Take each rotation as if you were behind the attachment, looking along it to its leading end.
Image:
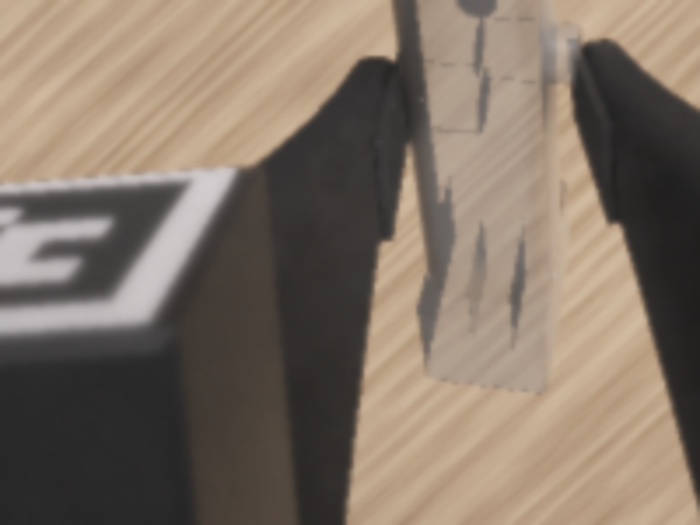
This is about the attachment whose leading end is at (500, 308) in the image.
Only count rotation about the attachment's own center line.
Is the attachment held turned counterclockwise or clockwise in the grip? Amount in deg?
clockwise, 13 degrees
